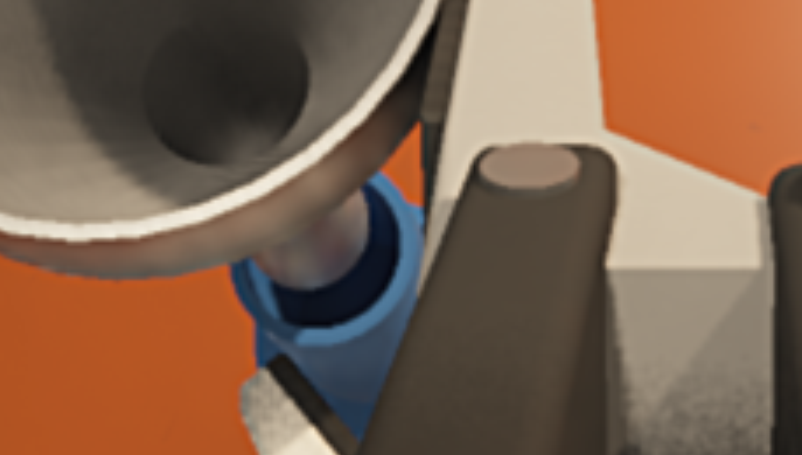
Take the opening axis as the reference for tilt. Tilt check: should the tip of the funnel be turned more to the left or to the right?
right

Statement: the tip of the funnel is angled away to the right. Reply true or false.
false

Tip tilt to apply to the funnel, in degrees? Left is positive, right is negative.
-2°
